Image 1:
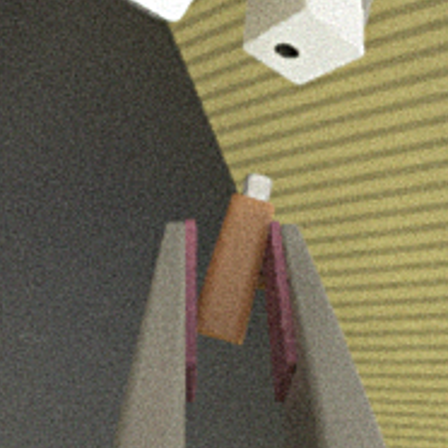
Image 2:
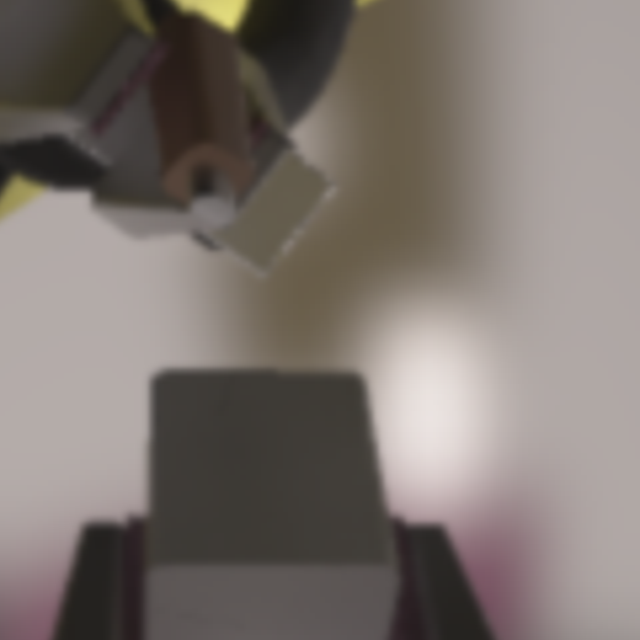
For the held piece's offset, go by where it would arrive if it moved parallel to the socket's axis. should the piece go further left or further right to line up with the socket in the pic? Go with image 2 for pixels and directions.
further right
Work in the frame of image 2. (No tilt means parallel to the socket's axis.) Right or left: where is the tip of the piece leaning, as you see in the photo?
right
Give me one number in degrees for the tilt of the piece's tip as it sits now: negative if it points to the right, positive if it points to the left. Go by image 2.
-3.3°
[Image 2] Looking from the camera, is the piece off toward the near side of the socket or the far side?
Near side
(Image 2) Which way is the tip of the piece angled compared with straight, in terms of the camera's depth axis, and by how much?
Away from the camera, 9.4°
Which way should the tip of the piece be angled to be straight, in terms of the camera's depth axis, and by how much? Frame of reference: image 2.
Toward the camera, 9.4°
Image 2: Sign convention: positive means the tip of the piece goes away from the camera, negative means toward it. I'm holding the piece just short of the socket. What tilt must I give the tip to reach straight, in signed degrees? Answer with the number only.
-9.4
